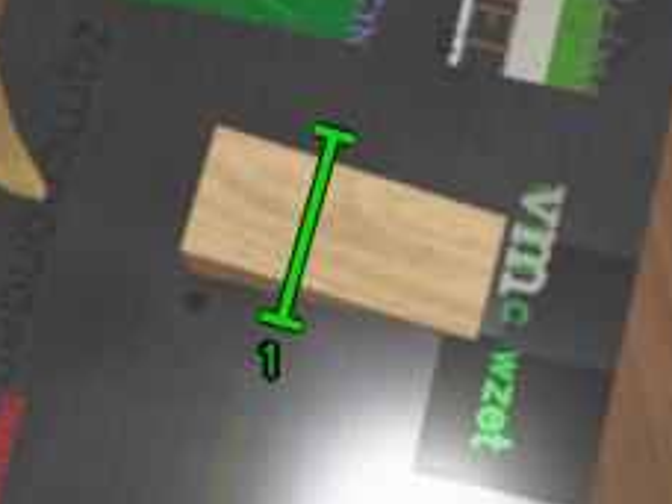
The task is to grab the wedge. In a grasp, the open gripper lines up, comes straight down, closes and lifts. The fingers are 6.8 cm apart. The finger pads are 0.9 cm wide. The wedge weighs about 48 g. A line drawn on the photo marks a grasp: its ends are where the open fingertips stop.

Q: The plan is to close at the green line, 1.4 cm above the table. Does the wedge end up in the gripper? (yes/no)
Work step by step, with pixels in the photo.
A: Open fingertips: (281, 320) and (334, 134)
Way in: clear.
The fingers overlap it by 0.9 cm from their tips.
Width at the pads: 4.4 cm
Once gripped, the pads press on it head-on.
Weight: about 48 g
Center of mass: (308, 228), 0.1 cm horizontally from the middle of where it's gripped
The pads can hold that.
Answer: yes
